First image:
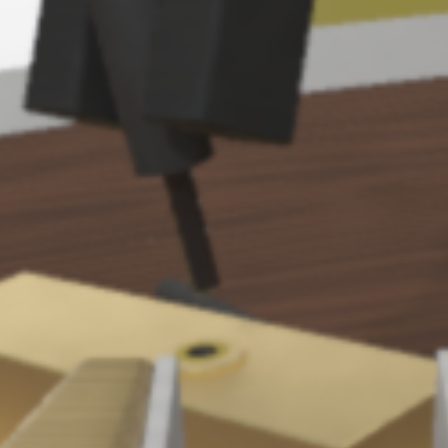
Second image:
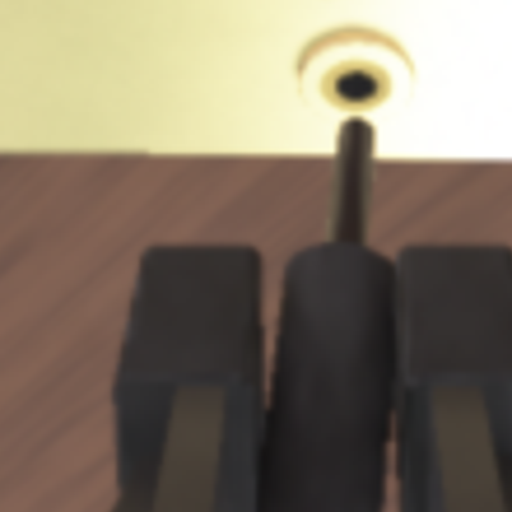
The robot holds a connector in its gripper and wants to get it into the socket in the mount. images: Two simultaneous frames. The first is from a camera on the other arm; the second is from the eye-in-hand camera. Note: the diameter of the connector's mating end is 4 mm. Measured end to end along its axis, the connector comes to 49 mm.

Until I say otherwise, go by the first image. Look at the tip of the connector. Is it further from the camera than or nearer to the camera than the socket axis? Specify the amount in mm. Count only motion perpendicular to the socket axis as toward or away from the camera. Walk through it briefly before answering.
The first image: tip at (207, 290), socket at (201, 351)
The second image: tip at (357, 124), socket at (356, 86)
Let g be the gap along the axis, d the offset away from the first image's camera, and s the offset to the right in the first image
s ≈ 1.7 mm
In the first image it looks 8.1 mm out along the axis: 0.93 g + 0.36 d = 8.1
In the second image it looks 3.8 mm out along the axis: 0.69 g - 0.53 d - 0.5 s = 3.8
Solving: g = 8.0 mm, d = 1.7 mm
Answer: further, 1.7 mm
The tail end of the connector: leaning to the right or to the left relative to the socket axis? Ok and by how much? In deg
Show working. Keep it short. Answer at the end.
Tip at (207, 290)
30 mm back along its center line: (151, 74)
If it were straight, that would be at (182, 68)
The difference has a component of 30.7 px to the left
At about 7.87 px/mm, that's 30.7 / 7.87 = 3.9 mm
Its tail end leans asin(3.9 / 30) = 7° that way, so its tip points to the right
Answer: left, 7°
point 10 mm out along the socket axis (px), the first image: (193, 281)
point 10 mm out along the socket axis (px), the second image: (357, 156)
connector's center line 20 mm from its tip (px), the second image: (340, 294)
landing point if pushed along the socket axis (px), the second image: (356, 68)
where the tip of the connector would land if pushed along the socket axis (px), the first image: (213, 345)
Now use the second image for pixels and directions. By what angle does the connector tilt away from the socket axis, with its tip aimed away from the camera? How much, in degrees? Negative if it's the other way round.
-5
